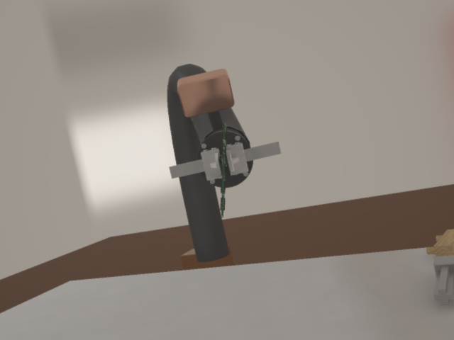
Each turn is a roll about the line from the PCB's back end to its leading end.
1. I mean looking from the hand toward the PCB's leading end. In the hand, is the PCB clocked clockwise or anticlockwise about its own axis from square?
Anticlockwise
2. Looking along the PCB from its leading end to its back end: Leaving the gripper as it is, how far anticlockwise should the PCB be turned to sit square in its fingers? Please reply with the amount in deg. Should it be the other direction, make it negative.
15
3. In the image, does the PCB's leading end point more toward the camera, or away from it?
Toward
